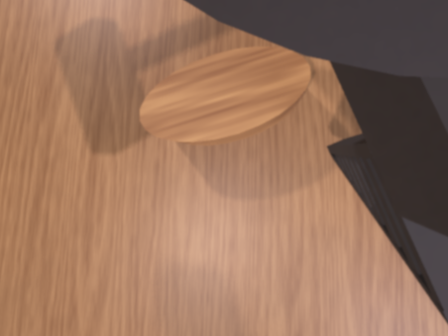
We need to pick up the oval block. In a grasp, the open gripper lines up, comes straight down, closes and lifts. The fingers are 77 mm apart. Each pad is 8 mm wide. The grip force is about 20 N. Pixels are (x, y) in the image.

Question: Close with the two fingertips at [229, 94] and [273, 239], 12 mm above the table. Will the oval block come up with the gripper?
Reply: No.
